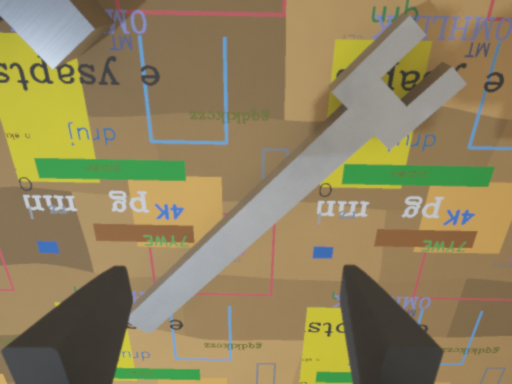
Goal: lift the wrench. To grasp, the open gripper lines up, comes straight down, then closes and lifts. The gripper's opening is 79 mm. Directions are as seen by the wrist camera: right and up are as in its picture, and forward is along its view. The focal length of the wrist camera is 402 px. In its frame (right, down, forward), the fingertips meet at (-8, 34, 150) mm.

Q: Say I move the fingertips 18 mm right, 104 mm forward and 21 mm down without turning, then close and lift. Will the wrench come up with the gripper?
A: No

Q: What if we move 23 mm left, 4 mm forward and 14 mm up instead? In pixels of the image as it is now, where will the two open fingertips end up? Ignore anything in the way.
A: (74, 245) and (278, 244)
